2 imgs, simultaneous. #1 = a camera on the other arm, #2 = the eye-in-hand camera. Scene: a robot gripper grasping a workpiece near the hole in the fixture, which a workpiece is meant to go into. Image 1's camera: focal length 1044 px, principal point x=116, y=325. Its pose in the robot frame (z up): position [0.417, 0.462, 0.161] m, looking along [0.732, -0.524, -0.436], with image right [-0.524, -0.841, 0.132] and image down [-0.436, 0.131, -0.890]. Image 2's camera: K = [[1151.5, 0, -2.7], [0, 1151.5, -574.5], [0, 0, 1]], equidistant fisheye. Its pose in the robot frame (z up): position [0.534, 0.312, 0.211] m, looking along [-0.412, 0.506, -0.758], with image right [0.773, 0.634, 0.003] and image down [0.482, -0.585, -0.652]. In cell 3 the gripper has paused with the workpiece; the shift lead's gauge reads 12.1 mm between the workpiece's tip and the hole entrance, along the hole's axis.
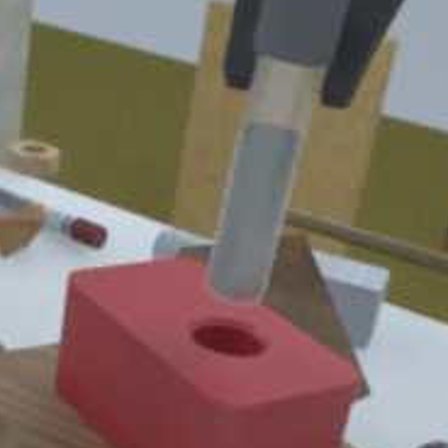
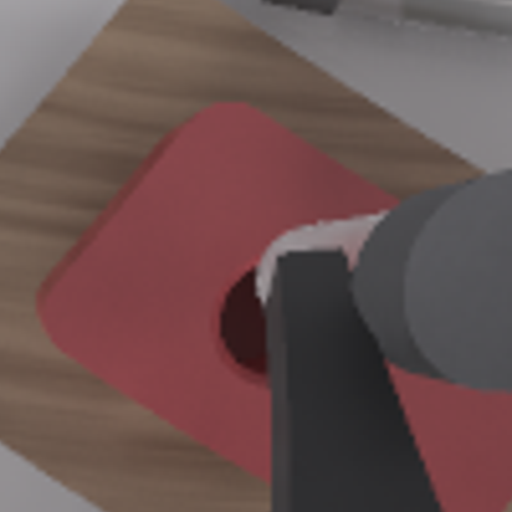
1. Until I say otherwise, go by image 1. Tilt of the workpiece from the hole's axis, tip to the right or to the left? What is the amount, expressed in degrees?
left, 2 degrees
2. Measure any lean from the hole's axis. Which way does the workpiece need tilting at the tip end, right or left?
Right
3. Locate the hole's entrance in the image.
x=229, y=336
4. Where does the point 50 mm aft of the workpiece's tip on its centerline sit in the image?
x=293, y=49
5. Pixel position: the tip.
x=232, y=293
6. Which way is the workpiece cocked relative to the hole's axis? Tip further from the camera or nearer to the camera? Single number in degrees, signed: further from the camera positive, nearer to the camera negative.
1
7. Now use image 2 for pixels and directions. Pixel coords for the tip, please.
x=311, y=277
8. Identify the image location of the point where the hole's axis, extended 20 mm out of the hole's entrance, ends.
x=331, y=327
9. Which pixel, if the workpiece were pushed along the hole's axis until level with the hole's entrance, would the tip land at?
x=285, y=276
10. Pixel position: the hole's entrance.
x=286, y=318
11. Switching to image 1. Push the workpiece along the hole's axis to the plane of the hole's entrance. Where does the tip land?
x=222, y=346
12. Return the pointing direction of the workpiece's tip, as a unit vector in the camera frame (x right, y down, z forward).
[-0.17, 0.88, 0.45]
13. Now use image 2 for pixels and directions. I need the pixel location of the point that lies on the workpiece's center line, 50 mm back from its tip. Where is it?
x=456, y=281
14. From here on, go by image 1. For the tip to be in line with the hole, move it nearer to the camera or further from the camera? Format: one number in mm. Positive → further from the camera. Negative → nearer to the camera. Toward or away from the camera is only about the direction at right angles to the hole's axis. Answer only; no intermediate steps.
5.5
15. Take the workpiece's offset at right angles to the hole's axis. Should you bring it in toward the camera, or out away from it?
Out away from it
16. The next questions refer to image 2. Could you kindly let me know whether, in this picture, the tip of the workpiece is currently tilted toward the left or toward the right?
The tip is tilted toward the right.
